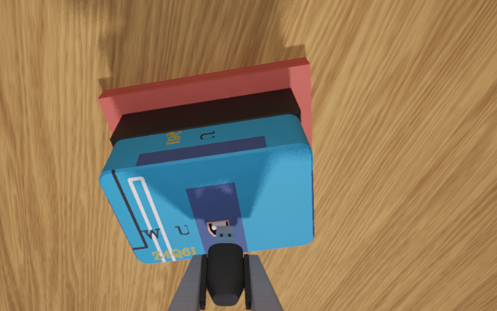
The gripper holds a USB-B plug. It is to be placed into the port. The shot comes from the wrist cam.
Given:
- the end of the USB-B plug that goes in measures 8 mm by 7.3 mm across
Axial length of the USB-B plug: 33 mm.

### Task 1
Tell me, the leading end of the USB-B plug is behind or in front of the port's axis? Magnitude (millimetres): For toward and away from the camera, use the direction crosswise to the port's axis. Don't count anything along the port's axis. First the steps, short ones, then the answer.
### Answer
Tip at (225, 231), port at (219, 228)
Gap along the axis ≈ 0.2 mm
Pushed straight in, it lands at (225, 230)
Its miss has a component of 2.3 px away from the viewer
Scale that way ≈ 1.56 px/mm
Offset = 2.3 / 1.56 = 1.5 mm
Answer: Behind, 1.5 mm
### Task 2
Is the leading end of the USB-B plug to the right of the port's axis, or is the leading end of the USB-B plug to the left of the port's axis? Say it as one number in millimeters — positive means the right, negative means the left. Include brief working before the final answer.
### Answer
Tip at (225, 231), port at (219, 228)
Gap along the axis ≈ 0.2 mm
Pushed straight in, it lands at (225, 230)
Its miss has a component of 6.1 px to the right
Scale that way ≈ 2.25 px/mm
Offset = 6.1 / 2.25 = 2.7 mm
Answer: +2.7
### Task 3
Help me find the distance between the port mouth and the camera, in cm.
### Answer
15.0 cm
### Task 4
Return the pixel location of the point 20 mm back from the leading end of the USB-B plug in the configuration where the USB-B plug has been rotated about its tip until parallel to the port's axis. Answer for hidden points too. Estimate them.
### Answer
(226, 269)
